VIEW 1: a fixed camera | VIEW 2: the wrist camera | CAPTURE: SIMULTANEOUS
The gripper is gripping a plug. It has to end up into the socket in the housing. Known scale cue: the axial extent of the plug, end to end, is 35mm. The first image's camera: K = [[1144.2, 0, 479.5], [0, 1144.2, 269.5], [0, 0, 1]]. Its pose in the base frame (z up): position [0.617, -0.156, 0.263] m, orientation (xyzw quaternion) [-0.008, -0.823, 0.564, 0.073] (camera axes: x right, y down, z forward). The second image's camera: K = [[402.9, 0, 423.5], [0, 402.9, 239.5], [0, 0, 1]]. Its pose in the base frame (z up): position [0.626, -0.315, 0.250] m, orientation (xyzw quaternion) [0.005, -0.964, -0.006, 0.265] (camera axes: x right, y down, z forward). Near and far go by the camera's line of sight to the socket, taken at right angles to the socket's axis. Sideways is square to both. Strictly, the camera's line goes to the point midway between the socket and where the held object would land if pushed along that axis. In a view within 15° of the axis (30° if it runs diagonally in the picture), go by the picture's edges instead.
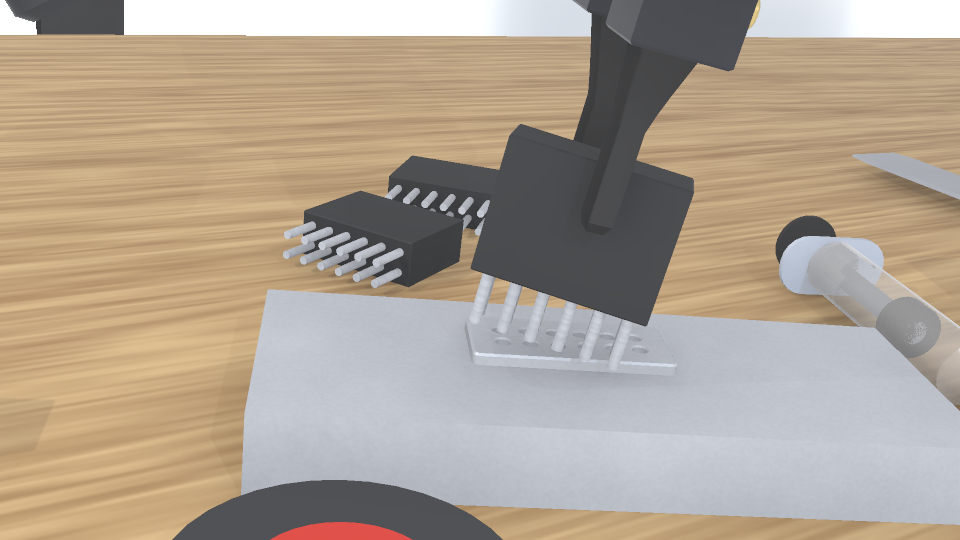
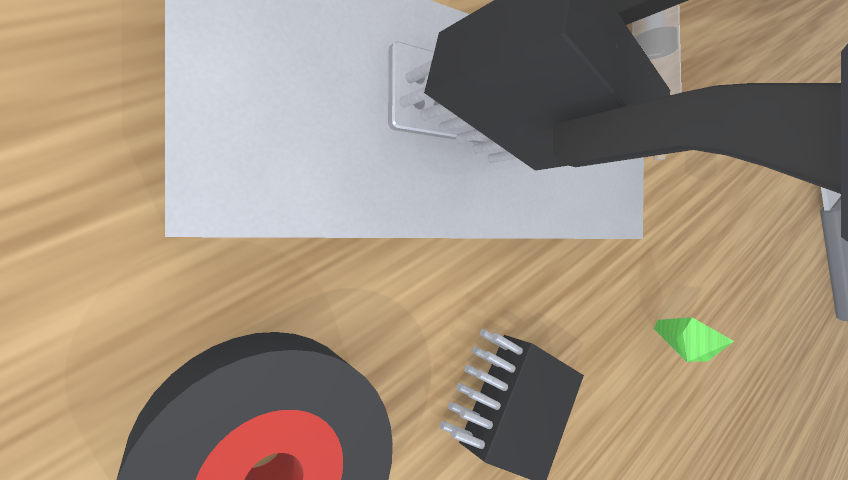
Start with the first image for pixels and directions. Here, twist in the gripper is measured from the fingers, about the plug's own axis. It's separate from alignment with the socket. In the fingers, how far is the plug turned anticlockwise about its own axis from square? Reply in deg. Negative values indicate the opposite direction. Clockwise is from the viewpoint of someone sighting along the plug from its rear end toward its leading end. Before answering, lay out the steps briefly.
Across its leading end, its midline runs from [476, 317] to [613, 362]
Square in the fingers, that would run from [475, 324] to [611, 354]
So it's rolled about 17° clockwise
Answer: -17

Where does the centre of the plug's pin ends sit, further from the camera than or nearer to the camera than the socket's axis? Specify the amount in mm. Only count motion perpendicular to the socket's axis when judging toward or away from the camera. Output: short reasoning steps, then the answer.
The first image: leading end at [544, 339], socket at [569, 339]
The second image: leading end at [453, 122], socket at [470, 99]
Let g be the gap along the axis, d the offset away from the first image's camera, and s the offset to the right in the first image
s ≈ -4.5 mm
In the first image it looks -0.8 mm out along the axis: 0.92 g + 0.4 d = -0.8
In the second image it looks 2.6 mm across the axis (down is positive): -0.75 d + 0.67 s = 2.6
Solving: g = 2.4 mm, d = -7.5 mm
Answer: Nearer, 7.5 mm

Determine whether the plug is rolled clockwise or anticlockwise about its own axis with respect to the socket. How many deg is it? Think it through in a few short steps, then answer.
Across its leading end, its midline runs from [476, 317] to [613, 362]
Matched to the socket, that would run from [475, 324] to [611, 354]
So it's rolled about 17° clockwise
Answer: Clockwise, 17°

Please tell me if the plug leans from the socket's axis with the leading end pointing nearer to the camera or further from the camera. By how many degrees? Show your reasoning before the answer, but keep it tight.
Leading end at [544, 339]
20 mm back along its center line: [578, 236]
If it were straight, that would be at [559, 233]
The difference has a component of 1.8 px further from the camera
At about 1.85 px/mm, that's 1.8 / 1.85 = 1.0 mm
Its rear end leans asin(1.0 / 20) = 3° that way, so its leading end points nearer to the camera
Answer: Nearer, 3°

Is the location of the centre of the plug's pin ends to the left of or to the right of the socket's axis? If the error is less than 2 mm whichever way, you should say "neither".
Left

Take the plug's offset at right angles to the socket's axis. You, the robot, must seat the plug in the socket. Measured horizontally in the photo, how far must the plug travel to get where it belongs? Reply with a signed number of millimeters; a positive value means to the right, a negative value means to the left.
+4.5 mm

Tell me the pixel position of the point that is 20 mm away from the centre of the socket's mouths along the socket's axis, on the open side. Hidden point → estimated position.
[585, 237]

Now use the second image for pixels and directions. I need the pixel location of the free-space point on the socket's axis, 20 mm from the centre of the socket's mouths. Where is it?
[539, 67]

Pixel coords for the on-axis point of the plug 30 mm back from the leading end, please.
[595, 76]

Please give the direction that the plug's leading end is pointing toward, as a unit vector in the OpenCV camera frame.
[-0.65, 0.00, 0.76]

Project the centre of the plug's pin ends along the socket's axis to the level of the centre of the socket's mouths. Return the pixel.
[447, 124]

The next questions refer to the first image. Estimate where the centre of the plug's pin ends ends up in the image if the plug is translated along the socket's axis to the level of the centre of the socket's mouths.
[542, 352]
